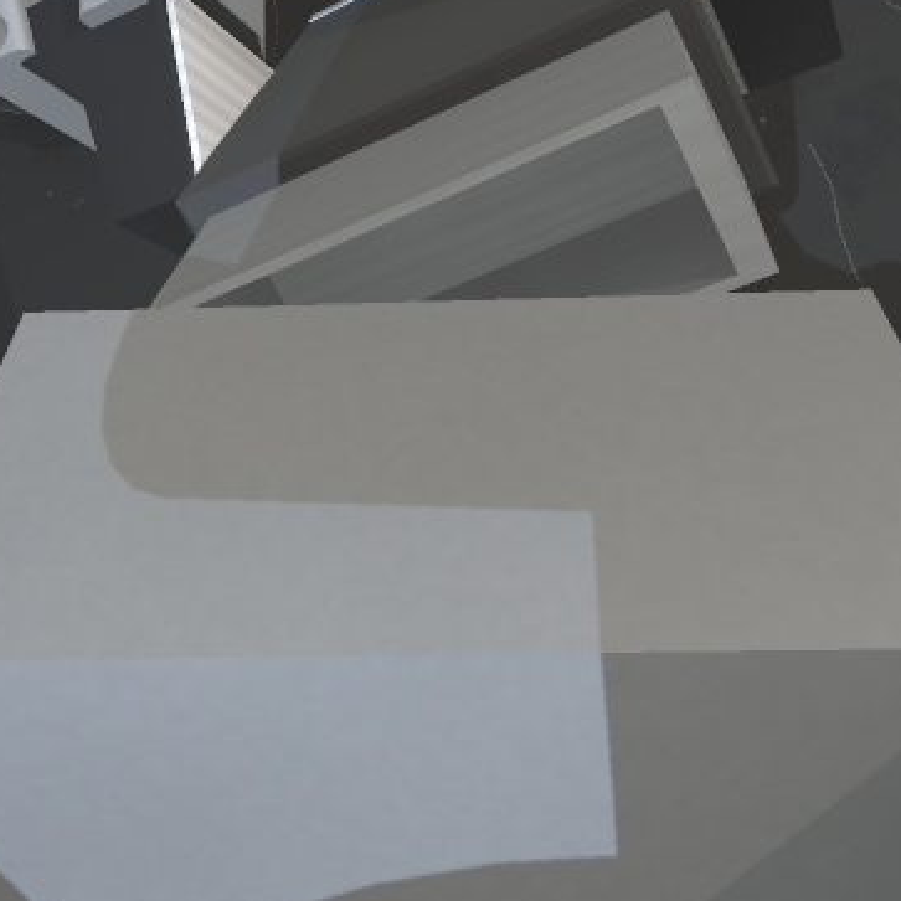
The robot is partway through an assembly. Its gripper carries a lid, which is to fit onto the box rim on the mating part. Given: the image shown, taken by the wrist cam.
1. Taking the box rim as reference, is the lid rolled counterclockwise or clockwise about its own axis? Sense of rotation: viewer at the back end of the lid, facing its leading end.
Clockwise
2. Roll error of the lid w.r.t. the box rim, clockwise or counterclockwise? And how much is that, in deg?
Clockwise, 25 deg
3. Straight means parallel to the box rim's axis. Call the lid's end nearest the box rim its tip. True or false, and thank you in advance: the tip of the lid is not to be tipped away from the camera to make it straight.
False
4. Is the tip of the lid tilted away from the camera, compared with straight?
No
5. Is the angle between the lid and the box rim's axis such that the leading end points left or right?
Left
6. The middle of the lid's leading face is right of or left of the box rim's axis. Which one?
Right
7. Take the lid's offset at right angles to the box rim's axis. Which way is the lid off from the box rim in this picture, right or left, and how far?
Right, 1 mm
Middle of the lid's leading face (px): [444, 430]
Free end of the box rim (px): [448, 294]
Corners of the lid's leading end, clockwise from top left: [25, 309], [869, 286], [829, 541], [78, 554]
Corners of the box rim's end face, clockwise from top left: [144, 315], [691, 76], [779, 271], [242, 479]
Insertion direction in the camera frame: [0.14, -0.35, 0.93]
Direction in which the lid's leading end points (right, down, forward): [0.03, -0.49, 0.87]
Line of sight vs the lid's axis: 40 deg
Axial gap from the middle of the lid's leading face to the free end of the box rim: 18 mm
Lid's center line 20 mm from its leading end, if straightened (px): [407, 666]
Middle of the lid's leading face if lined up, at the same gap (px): [424, 427]
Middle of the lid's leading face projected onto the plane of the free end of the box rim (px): [465, 296]
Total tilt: 11 deg
